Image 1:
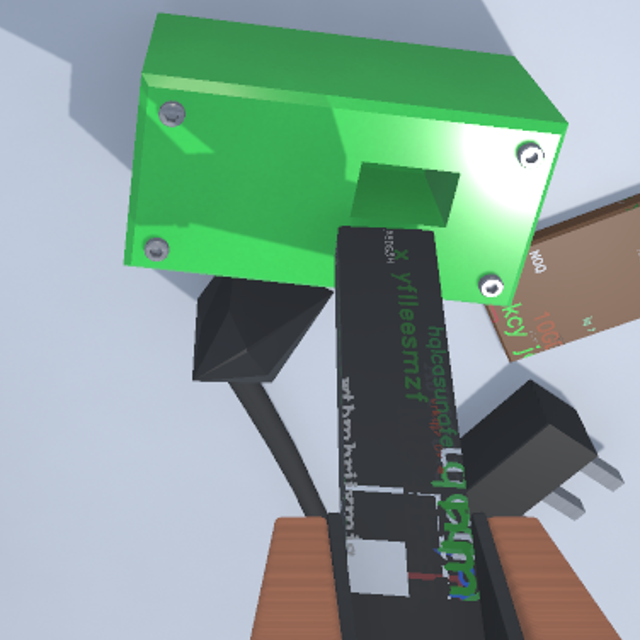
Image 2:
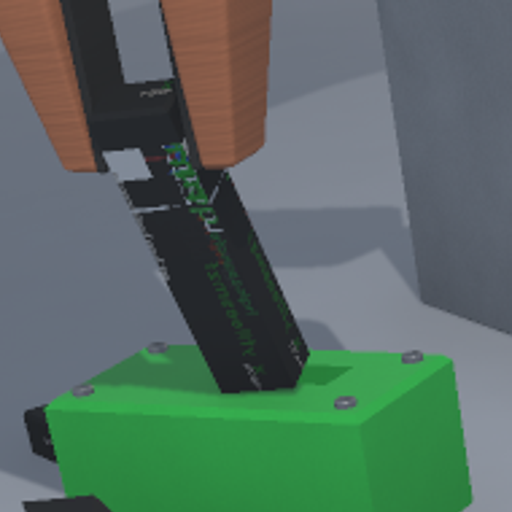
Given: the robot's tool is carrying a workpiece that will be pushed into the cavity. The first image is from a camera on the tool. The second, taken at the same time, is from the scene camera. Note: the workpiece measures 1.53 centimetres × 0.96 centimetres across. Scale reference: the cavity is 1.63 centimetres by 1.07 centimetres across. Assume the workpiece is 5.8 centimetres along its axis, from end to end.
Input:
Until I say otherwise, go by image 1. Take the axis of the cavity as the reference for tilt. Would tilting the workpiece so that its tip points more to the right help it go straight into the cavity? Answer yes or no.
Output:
no
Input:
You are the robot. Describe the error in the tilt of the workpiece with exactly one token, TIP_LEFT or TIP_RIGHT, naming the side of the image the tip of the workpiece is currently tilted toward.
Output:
TIP_RIGHT
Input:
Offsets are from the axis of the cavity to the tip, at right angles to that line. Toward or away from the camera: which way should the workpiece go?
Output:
Toward the camera
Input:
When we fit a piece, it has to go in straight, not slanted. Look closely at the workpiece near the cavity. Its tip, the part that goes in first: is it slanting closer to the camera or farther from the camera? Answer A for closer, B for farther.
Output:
A
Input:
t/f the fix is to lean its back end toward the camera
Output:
true
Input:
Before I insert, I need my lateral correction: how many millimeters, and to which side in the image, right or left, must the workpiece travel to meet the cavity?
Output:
6 mm, right
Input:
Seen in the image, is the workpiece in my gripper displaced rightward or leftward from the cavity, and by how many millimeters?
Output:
Leftward, 6 mm
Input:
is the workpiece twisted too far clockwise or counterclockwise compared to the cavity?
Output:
counterclockwise
